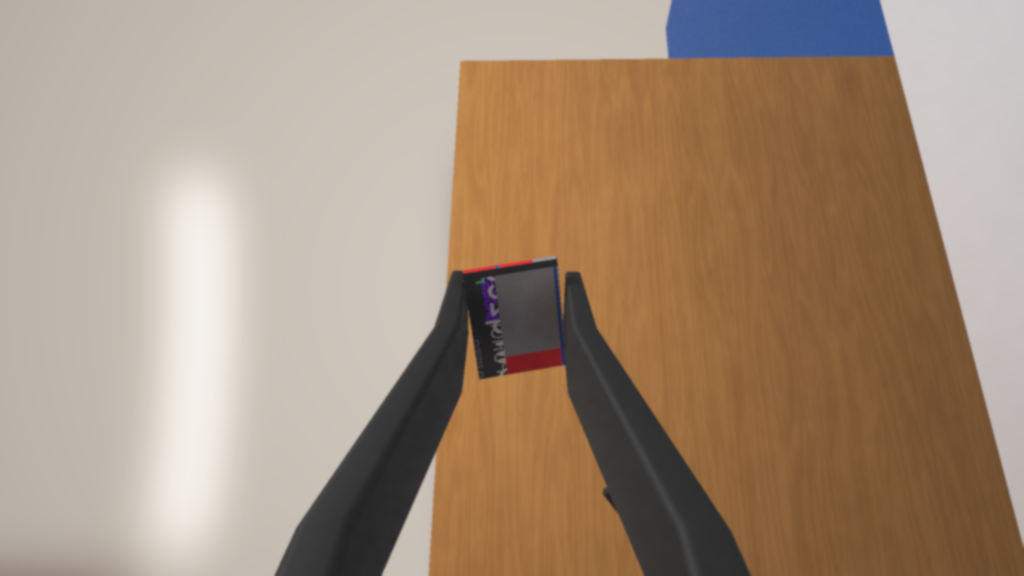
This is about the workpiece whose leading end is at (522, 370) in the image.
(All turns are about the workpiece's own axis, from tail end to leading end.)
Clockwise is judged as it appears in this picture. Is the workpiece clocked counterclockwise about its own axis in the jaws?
yes
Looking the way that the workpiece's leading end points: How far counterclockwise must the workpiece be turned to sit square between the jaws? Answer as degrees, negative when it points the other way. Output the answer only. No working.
-8
